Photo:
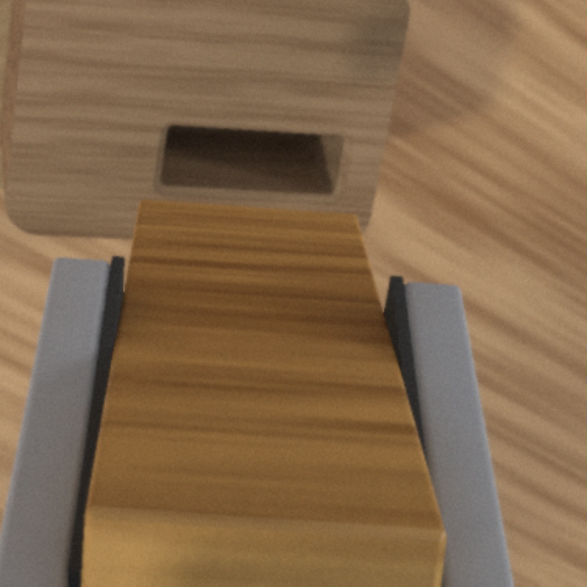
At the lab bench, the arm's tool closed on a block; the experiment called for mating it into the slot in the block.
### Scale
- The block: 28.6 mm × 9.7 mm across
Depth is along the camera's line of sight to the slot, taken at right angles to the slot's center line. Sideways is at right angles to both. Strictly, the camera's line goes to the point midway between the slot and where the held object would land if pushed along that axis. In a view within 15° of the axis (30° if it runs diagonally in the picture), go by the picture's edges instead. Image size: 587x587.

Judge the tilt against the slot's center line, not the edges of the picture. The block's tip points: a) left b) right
b

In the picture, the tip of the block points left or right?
right

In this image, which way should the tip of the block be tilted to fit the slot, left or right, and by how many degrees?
Left, 8 degrees

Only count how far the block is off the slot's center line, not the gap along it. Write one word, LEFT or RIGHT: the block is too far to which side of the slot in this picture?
LEFT

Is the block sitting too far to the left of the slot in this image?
Yes

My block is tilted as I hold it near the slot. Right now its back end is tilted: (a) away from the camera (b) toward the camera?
b

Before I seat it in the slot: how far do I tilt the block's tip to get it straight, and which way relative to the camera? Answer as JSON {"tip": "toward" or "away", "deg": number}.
{"tip": "toward", "deg": 10}

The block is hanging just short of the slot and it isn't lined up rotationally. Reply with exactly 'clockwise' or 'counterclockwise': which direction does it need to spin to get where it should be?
clockwise

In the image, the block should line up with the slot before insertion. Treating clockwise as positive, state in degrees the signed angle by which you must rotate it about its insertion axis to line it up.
+4°

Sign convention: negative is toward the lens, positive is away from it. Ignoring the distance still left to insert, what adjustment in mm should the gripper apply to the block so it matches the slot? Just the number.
9

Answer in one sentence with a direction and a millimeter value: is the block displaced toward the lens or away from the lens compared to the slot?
It is displaced 9 mm toward the lens.

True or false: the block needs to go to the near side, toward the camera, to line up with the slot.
False
